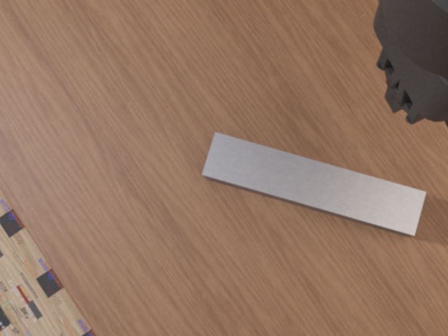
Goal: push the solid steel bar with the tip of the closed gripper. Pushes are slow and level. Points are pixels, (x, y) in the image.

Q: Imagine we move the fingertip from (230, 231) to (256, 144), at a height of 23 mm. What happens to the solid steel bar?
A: It slides, and turns clockwise by about 25° (seen from above).
